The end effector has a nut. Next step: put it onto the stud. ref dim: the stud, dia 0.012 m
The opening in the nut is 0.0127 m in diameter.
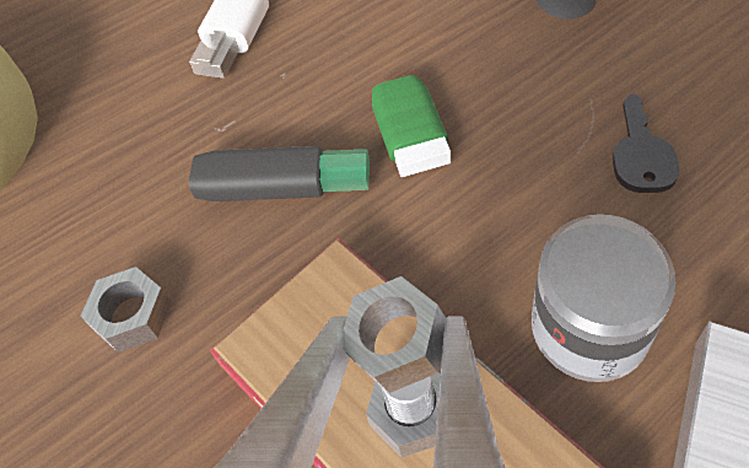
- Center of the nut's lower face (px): [402, 343]
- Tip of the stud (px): [406, 377]
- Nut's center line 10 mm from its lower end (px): [388, 325]
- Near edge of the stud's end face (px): [410, 402]
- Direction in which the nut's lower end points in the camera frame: [0.23, 0.58, 0.78]
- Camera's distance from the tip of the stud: 18.4 cm
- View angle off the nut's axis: 28 degrees
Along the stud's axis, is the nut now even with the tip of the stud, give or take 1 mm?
No
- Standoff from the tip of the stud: 11.9 mm
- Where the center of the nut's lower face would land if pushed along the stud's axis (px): [406, 363]
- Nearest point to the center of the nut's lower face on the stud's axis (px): [402, 357]
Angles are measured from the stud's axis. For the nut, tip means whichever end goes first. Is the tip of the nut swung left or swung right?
It's swung right.
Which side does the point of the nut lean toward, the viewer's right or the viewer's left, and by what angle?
The viewer's right, 13°
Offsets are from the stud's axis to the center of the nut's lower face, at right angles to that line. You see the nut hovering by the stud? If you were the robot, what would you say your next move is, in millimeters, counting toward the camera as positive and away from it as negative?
+3.2 mm
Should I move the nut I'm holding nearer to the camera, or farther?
I should move it nearer.
